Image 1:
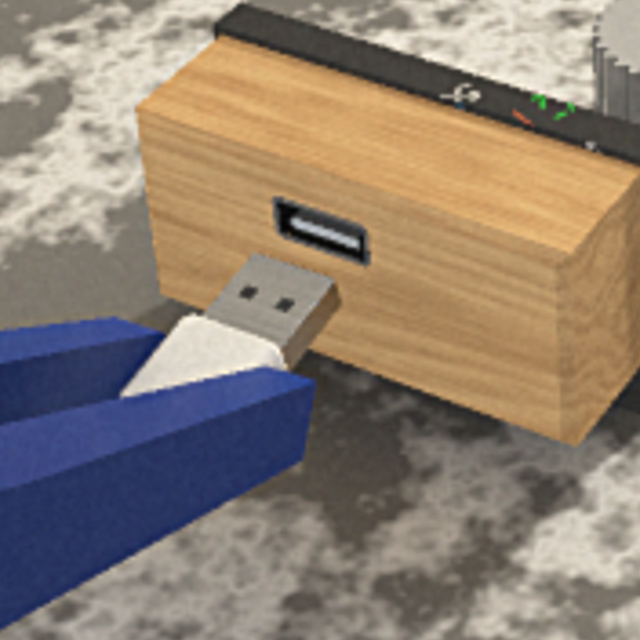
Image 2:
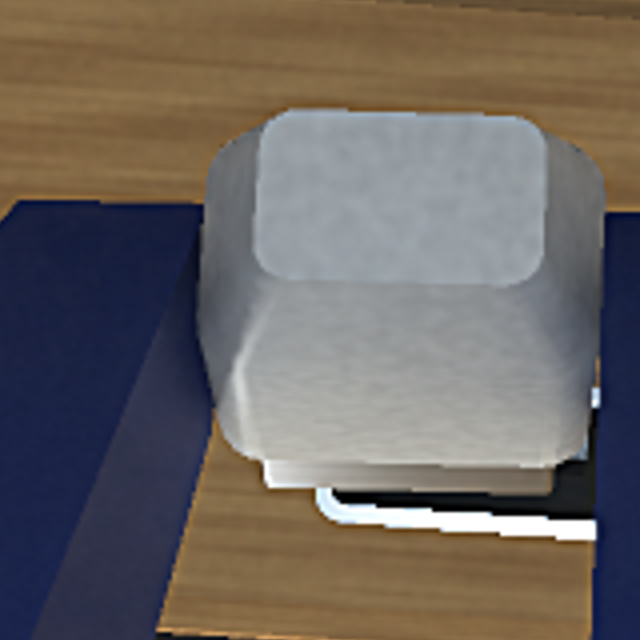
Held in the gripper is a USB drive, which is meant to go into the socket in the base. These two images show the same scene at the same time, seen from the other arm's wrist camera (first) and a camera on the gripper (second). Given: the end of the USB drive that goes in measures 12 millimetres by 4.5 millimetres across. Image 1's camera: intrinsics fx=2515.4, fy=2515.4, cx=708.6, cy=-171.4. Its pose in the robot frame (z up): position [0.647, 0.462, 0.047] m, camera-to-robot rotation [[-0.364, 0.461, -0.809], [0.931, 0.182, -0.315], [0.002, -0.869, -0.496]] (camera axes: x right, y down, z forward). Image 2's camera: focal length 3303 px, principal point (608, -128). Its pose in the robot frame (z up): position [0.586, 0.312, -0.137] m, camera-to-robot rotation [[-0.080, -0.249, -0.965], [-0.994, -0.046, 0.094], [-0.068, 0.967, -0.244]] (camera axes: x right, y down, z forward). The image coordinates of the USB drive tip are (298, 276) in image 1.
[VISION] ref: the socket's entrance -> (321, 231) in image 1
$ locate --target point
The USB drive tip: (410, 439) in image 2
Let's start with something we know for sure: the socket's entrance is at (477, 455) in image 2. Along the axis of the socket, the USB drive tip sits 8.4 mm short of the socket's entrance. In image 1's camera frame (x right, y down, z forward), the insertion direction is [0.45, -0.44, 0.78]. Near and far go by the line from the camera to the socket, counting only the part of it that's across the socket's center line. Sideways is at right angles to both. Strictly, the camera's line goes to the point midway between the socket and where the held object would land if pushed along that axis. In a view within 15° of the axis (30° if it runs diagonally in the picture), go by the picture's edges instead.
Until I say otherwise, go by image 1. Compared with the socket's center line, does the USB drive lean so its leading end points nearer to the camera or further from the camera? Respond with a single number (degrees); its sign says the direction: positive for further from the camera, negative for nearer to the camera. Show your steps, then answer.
Leading end at (298, 276)
10 mm back along its center line: (250, 338)
If it were straight, that would be at (248, 327)
The difference has a component of 8.3 px further from the camera
At about 5.23 px/mm, that's 8.3 / 5.23 = 1.6 mm
Its rear end leans asin(1.6 / 10) = 9° that way, so its leading end points nearer to the camera
So: -9
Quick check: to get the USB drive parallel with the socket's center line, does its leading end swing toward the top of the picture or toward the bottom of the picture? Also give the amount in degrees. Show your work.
Leading end at (298, 276)
10 mm back along its center line: (250, 338)
If it were straight, that would be at (248, 327)
The difference has a component of 9.0 px toward the bottom of the picture
At about 8.65 px/mm, that's 9.0 / 8.65 = 1.0 mm
Its rear end leans asin(1.0 / 10) = 6° that way, so its leading end points toward the top of the picture
So: 6° down
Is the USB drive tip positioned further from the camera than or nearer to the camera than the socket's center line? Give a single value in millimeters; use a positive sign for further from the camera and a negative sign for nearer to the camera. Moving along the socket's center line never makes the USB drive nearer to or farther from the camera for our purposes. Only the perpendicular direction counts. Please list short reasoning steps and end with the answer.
Leading end at (298, 276), socket at (321, 231)
Gap along the axis ≈ 8.4 mm
Pushed straight in, it lands at (338, 236)
Its miss has a component of 8.9 px nearer to the camera
Scale that way ≈ 5.24 px/mm
Offset = 8.9 / 5.24 = 1.7 mm
So: -1.7
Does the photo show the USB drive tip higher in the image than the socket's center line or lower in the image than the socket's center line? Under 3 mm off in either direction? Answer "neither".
neither
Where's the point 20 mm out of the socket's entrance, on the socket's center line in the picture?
(222, 329)
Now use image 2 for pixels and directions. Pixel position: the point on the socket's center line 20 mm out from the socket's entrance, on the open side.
(466, 417)
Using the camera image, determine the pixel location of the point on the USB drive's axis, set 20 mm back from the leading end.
(404, 292)
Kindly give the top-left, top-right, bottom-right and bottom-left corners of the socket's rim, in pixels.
(340, 387), (623, 407), (616, 523), (330, 503)
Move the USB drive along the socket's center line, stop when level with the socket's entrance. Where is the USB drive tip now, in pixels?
(418, 453)
